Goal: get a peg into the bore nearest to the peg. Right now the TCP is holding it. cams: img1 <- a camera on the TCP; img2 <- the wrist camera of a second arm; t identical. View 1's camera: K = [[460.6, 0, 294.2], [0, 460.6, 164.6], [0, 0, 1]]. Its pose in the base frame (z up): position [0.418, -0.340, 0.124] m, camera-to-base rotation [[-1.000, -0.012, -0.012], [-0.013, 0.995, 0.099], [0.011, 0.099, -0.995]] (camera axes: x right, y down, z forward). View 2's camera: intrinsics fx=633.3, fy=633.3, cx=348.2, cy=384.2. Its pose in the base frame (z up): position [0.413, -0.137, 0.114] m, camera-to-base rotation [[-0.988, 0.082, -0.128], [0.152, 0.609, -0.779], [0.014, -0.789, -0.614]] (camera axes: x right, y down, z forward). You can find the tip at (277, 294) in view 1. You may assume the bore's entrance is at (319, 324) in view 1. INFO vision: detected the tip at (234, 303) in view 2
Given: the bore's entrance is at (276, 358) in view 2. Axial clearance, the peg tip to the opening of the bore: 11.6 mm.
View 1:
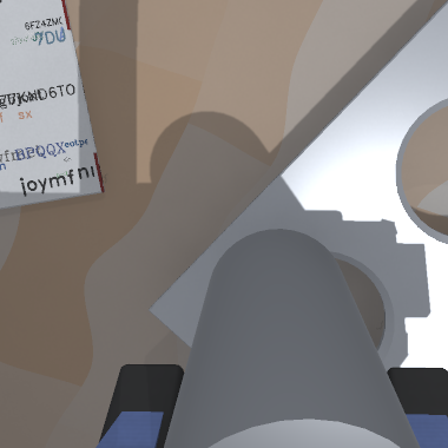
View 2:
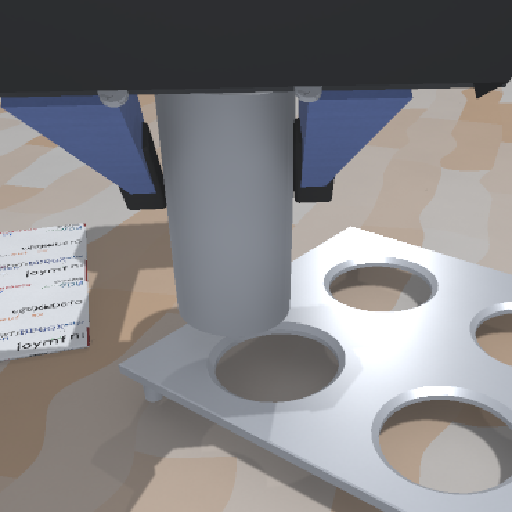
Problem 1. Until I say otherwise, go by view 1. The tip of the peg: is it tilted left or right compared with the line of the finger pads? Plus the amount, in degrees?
left, 4°
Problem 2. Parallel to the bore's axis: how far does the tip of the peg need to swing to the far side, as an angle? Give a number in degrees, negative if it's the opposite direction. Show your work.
If it were straight, the peg would be seen about 22° from end-on
It's seen about 25° from end-on
Its rear end leans 25 - 22 = 3° to the far side, so its tip points to the near side
Answer: 3
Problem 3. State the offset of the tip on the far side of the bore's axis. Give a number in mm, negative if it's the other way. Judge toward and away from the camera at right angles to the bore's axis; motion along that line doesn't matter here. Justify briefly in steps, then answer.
View 1: tip at (277, 294), bore at (319, 324)
View 2: tip at (234, 303), bore at (276, 358)
Let g be the gap along the axis, d the offset away from view 1's camera, and s the offset to the right in view 1
s ≈ -10.0 mm
In view 1 it looks -7.8 mm out along the axis: 0.42 g + 0.9 d + 0.08 s = -7.8
In view 2 it looks 16.6 mm out along the axis: 0.82 g - 0.58 d + 0.05 s = 16.6
Solving: g = 11.5 mm, d = -13.2 mm
Answer: -13.2
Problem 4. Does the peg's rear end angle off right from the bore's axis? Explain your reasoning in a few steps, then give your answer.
Tip at (277, 294)
30 mm back along its center line: (283, 371)
If it were straight, that would be at (272, 362)
The difference has a component of 10.2 px right
At about 5.92 px/mm, that's 10.2 / 5.92 = 1.7 mm
Its rear end leans asin(1.7 / 30) = 3° that way, so its tip points left
Answer: yes
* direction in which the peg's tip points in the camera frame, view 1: [-0.07, -0.16, 0.99]
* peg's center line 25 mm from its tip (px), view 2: (231, 224)
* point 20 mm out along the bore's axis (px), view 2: (272, 297)
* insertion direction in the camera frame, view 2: [-0.01, 0.79, 0.61]
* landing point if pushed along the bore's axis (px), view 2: (238, 337)
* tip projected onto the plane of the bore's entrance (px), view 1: (278, 277)
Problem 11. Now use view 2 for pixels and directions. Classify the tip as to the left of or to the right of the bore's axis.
left
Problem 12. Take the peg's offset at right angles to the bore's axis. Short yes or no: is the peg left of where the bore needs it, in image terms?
Yes
